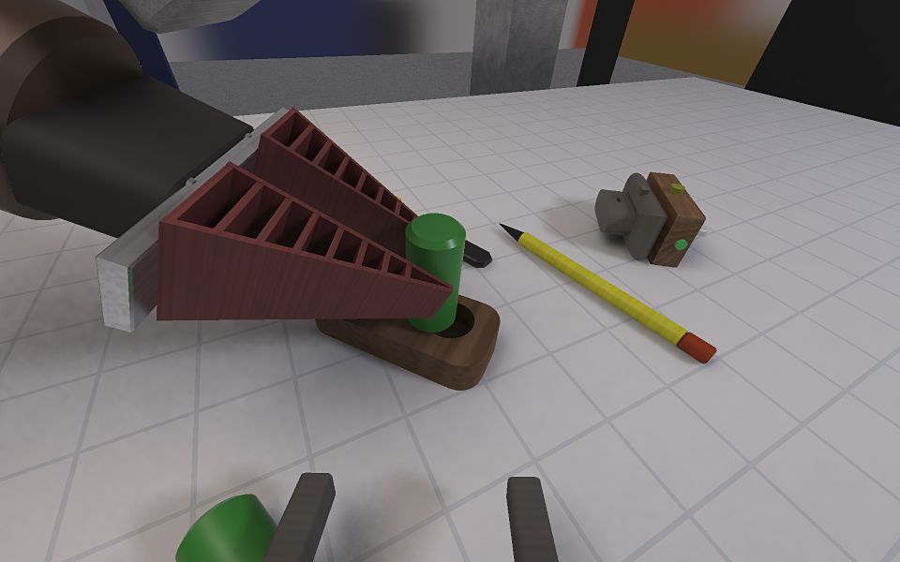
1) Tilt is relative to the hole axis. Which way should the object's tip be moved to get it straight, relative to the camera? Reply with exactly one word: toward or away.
toward

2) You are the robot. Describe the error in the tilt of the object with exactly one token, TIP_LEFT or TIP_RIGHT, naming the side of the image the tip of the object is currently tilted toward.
TIP_LEFT

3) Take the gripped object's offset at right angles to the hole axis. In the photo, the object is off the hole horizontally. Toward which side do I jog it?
The right side

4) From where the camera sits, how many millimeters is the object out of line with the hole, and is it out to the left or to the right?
8.1 mm, to the left
